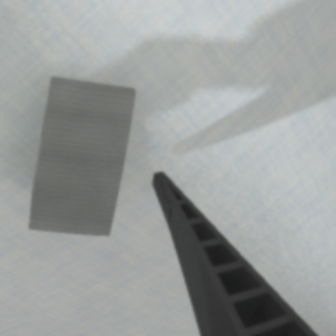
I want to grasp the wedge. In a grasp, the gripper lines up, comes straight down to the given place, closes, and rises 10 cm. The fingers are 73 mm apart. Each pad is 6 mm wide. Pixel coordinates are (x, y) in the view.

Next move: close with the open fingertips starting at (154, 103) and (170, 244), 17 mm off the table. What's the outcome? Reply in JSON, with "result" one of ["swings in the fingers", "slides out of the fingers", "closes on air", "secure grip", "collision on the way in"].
{"result": "closes on air"}
